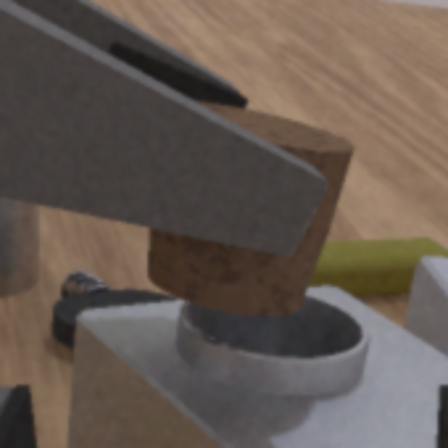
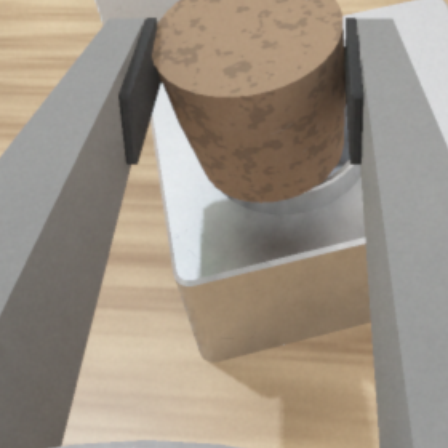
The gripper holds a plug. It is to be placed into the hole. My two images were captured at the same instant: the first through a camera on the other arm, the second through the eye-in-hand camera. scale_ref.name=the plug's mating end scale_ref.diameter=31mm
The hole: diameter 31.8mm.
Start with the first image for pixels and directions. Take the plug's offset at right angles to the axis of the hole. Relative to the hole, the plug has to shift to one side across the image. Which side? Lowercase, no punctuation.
right

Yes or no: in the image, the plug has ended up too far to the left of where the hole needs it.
Yes

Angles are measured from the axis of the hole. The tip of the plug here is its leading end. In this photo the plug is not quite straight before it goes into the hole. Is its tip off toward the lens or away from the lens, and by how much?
Toward the lens, 5.0°

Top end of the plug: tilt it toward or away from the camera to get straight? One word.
toward

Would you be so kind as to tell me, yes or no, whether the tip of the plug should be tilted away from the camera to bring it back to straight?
Yes

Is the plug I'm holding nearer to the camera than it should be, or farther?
It's nearer than it should be.

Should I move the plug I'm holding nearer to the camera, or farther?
I should move it farther.

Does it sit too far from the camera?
No.

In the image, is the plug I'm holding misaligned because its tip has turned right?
No
